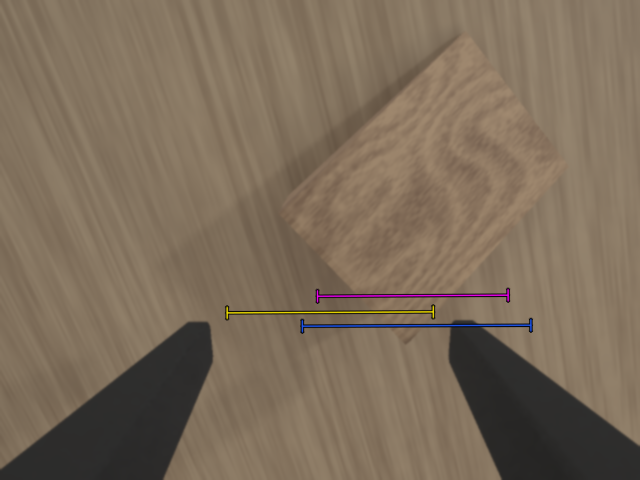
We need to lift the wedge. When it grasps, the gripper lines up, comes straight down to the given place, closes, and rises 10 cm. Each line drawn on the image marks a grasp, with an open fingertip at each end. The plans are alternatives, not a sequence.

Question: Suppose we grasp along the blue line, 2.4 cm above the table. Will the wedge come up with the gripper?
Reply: No

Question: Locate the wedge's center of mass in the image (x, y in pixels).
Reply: (405, 206)

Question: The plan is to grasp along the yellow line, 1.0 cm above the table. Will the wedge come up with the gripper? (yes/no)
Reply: no
